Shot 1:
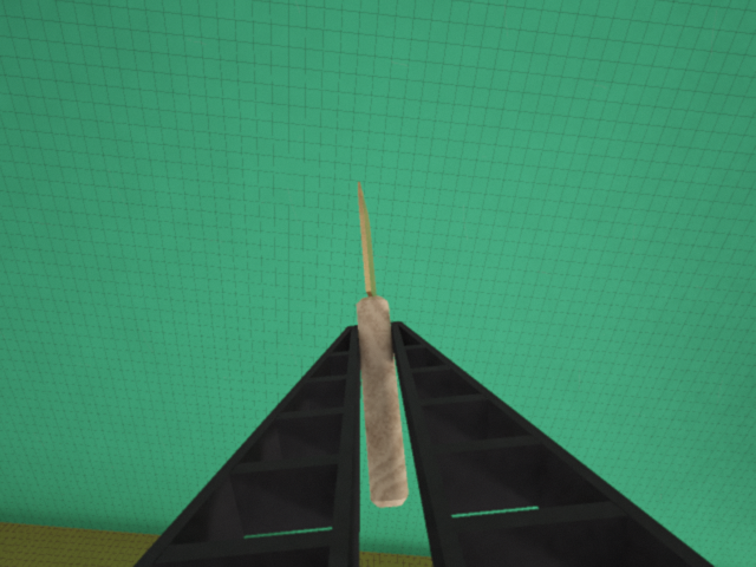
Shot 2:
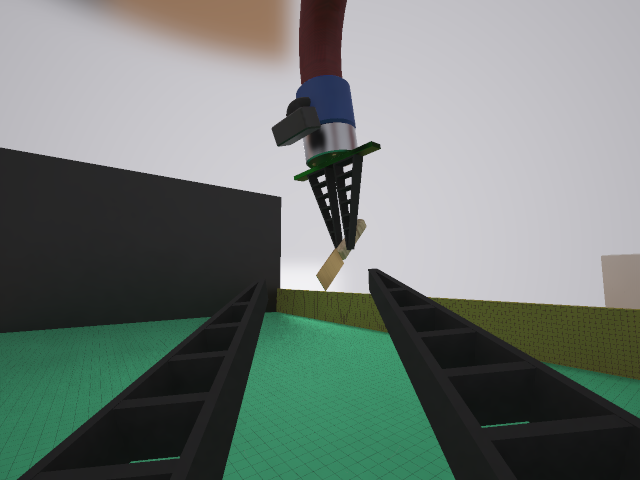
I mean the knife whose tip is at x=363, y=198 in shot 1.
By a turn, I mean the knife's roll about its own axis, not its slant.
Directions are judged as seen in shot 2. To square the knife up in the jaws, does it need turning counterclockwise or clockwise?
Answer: Counterclockwise
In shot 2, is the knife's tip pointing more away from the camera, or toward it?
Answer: Toward
